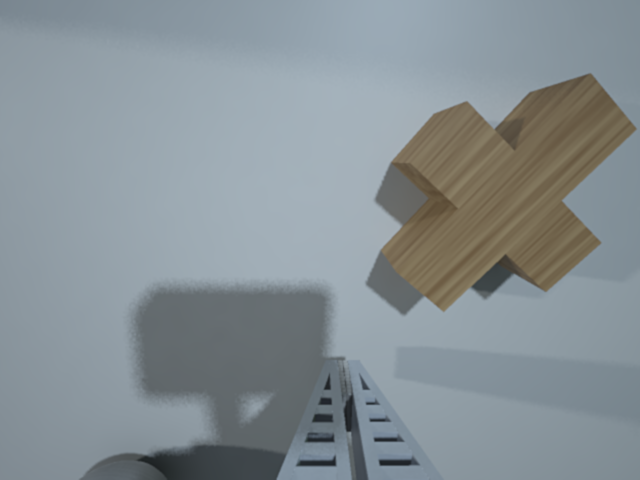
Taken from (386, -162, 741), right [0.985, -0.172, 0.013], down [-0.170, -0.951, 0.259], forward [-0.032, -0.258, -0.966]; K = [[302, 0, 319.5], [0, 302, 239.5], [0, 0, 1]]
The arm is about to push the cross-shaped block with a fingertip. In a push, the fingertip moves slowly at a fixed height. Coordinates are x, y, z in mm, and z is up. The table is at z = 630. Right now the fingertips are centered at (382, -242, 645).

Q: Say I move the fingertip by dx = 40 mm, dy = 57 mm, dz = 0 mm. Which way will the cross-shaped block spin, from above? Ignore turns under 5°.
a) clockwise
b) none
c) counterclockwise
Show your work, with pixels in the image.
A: The push goes from (341, 377) to (437, 210).
In the image, it goes mostly up.
The center of mass is at (487, 199). Projected to the push's height, it's at (492, 200).
The push's line passes left of the center of mass.
Pushing up, left of the center of mass, turns it clockwise.
Answer: a
